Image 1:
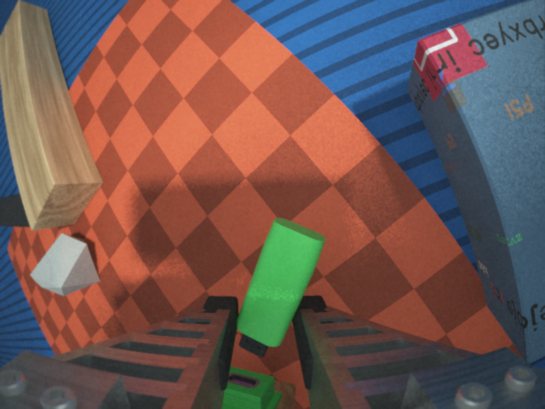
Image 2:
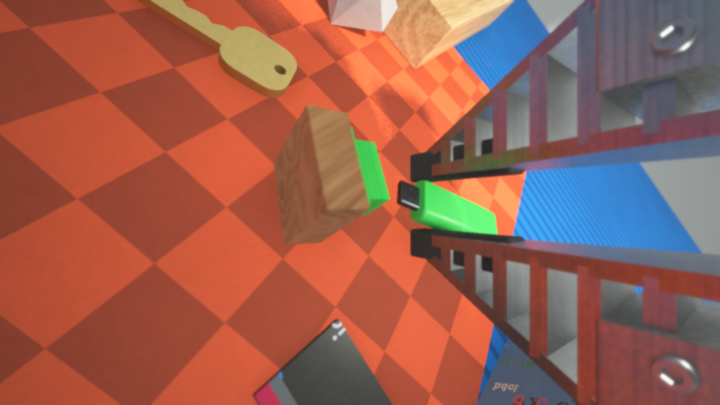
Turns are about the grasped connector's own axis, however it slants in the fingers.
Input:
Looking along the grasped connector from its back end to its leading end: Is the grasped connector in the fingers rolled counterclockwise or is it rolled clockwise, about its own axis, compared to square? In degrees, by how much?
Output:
22° clockwise
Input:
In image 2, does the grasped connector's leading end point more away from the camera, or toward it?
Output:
Toward
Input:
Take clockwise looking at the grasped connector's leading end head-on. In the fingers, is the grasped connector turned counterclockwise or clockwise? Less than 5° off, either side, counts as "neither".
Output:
Counterclockwise
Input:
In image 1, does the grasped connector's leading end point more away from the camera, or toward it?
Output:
Away
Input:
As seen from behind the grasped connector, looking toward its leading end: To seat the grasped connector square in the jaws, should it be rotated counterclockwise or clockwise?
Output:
Counterclockwise
